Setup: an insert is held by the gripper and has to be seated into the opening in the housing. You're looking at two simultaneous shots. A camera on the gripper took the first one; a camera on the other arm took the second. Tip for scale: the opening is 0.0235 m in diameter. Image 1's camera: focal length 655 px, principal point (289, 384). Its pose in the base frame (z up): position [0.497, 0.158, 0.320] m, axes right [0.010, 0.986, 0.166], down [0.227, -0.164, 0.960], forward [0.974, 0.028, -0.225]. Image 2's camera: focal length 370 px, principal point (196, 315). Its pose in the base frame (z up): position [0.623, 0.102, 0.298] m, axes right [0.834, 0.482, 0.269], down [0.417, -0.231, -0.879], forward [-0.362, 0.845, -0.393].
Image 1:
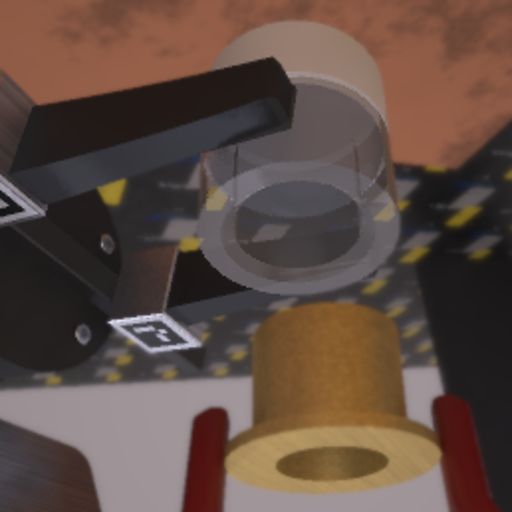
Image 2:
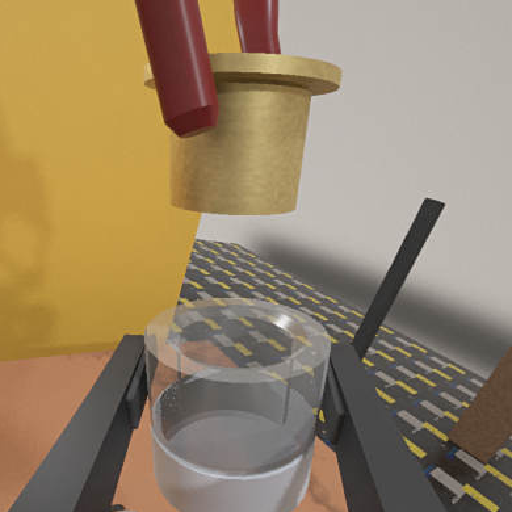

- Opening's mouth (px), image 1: (298, 237)
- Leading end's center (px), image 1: (325, 341)
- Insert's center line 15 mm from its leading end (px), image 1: (330, 430)
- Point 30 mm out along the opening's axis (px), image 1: (303, 387)
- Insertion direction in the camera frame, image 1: [-0.02, -0.89, 0.45]
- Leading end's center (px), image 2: (231, 204)
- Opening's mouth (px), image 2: (235, 330)
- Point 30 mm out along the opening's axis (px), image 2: (242, 168)
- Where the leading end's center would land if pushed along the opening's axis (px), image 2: (228, 320)
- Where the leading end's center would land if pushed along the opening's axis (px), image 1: (318, 223)

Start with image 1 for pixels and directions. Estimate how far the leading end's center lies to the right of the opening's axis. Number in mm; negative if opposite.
3.7

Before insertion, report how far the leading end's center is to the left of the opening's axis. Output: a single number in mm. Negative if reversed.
-3.7

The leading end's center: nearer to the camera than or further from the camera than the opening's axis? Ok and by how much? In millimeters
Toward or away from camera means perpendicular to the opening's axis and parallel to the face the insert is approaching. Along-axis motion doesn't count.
3.3 mm nearer

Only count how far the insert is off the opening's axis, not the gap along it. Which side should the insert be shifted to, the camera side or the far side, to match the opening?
The far side, 3.3 mm.

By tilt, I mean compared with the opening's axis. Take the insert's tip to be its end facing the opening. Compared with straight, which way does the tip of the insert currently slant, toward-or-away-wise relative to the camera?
Toward the camera
